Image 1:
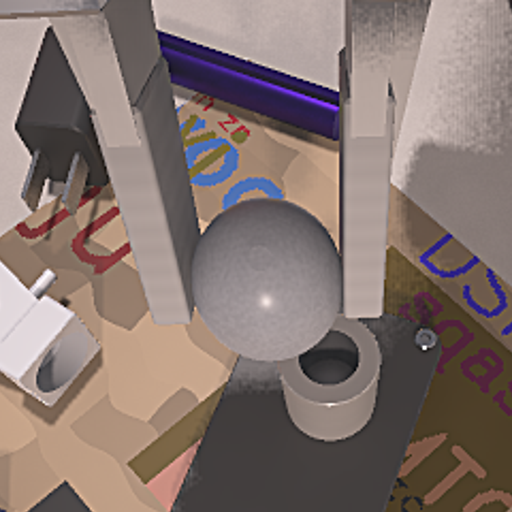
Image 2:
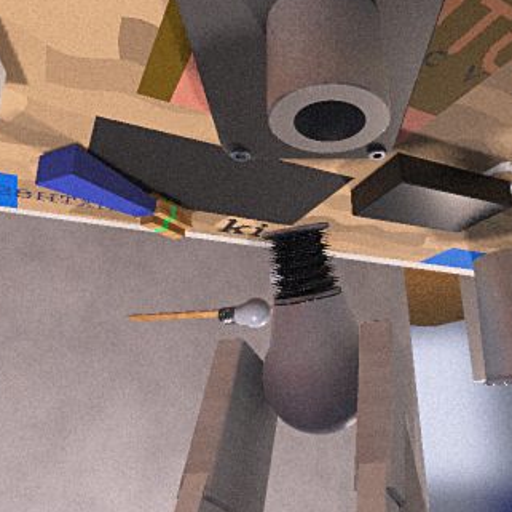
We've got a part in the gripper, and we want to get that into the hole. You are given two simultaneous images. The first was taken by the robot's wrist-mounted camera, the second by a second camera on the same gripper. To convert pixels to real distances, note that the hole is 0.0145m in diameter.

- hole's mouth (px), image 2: [330, 122]
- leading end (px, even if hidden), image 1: [281, 323]
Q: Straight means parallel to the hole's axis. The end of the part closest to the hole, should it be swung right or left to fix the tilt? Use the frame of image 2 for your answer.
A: It should be swung right.
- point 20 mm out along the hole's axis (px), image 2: [335, 215]
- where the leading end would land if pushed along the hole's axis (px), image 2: [292, 139]
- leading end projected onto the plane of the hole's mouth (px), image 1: [290, 370]
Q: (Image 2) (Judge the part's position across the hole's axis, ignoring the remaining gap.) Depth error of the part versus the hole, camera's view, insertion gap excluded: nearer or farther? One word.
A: farther
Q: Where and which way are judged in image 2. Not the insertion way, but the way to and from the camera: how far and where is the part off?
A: 6 mm too far from the camera
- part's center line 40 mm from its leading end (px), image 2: [331, 427]
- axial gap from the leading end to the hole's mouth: 20 mm
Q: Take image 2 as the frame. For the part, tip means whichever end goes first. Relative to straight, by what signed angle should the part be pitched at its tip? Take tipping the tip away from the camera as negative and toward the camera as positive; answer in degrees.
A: -19°
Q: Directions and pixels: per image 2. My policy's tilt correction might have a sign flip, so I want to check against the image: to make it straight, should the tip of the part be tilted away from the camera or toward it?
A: The tip should be tilted away from the camera.
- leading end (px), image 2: [295, 227]
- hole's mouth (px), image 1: [329, 357]
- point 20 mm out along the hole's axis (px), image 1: [327, 308]
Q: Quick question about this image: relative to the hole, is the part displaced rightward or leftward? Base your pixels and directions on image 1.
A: It's displaced leftward.
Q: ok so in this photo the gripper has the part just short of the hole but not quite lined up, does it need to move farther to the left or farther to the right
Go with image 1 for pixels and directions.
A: farther to the right
